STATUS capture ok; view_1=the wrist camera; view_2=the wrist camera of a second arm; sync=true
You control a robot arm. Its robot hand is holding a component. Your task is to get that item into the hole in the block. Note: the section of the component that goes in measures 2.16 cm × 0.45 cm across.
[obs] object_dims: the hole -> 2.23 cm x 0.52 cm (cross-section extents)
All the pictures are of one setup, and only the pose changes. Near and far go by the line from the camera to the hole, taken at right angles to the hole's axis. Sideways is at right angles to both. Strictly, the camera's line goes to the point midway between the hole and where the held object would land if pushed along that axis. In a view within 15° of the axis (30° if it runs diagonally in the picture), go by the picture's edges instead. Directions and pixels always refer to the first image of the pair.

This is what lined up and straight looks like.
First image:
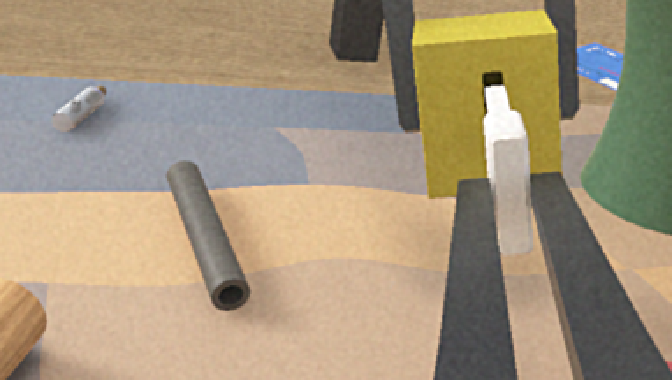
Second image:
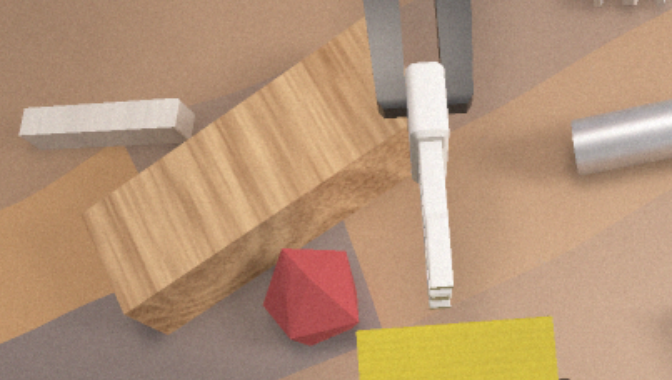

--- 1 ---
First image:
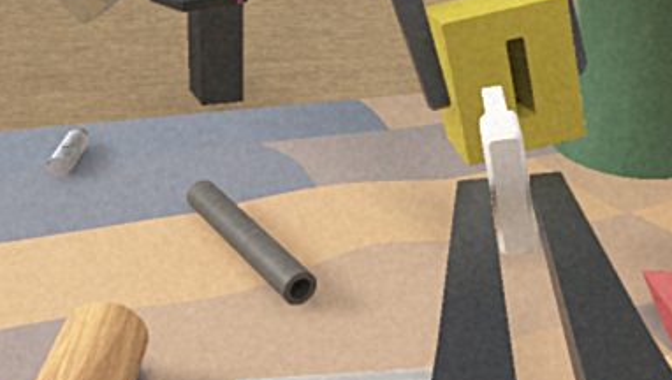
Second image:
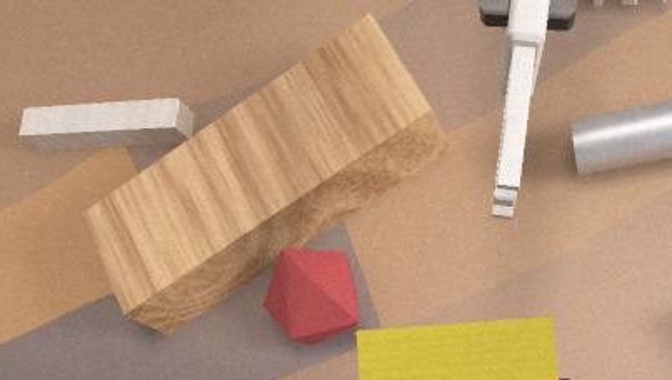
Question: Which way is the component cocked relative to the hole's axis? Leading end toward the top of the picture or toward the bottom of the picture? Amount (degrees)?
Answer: 2.1° up
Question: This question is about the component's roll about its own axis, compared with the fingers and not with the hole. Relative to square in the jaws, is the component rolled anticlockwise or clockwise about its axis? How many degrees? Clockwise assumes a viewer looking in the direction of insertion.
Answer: 4.6° anticlockwise
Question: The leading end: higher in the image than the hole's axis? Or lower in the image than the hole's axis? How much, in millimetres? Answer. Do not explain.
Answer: 4.7 mm lower
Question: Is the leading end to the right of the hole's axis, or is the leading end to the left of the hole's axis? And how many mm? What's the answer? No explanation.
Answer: 14.0 mm left
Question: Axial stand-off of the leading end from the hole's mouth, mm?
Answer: 28.5 mm

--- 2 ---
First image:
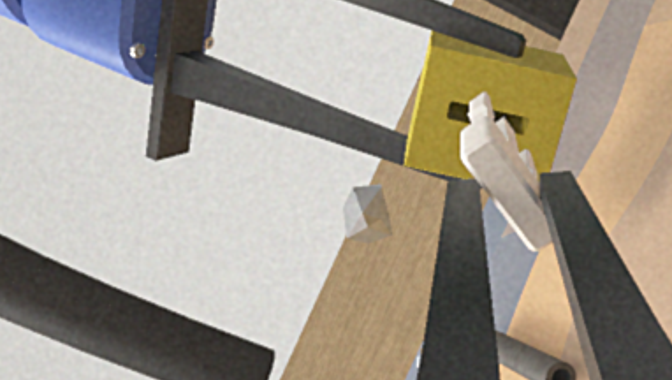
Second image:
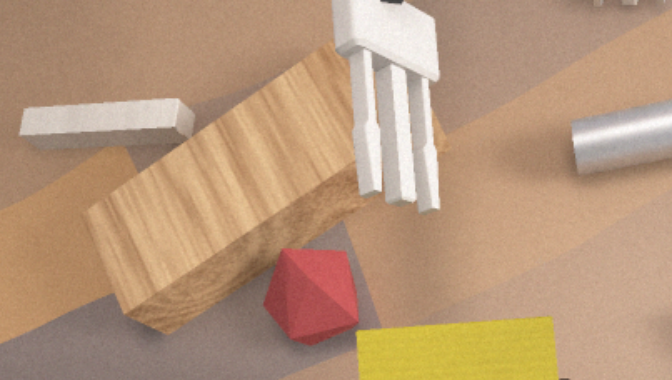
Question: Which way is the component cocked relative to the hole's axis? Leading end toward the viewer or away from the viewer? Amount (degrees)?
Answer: 0.5° away
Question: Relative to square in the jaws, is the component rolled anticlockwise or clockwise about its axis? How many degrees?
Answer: 31.0° anticlockwise
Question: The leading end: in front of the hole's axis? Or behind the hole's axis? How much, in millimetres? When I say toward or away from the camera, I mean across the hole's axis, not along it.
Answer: 5.9 mm in front
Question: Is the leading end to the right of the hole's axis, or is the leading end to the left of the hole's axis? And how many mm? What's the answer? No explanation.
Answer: 2.8 mm right
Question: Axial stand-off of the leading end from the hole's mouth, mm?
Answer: 29.5 mm

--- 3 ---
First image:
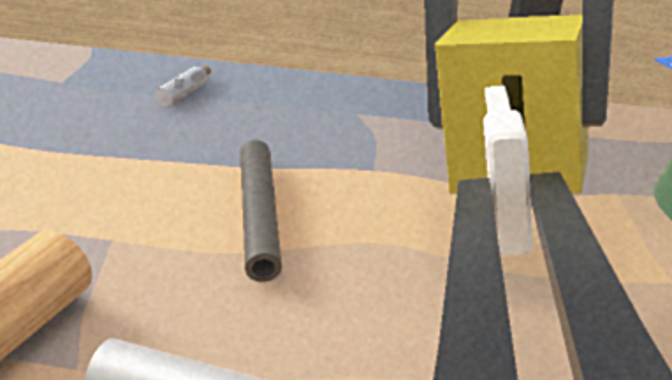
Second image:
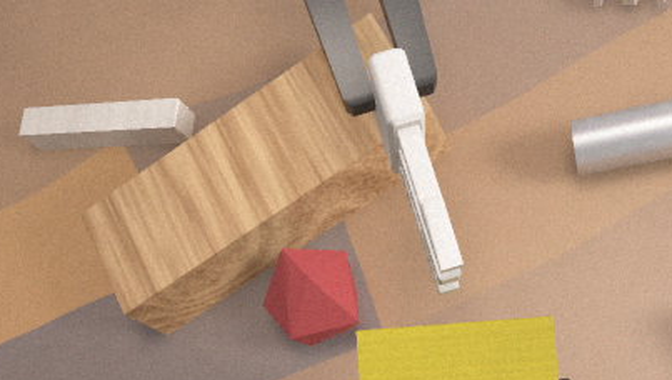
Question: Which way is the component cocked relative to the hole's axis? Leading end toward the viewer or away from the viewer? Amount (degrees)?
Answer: 5.8° away
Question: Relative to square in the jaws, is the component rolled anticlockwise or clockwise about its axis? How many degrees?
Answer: 0.0°
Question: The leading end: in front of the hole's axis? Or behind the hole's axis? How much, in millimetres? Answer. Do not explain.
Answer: 0.5 mm in front
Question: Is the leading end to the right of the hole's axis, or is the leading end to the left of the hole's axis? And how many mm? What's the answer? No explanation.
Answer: 2.7 mm left
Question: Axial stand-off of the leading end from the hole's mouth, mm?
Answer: 12.1 mm
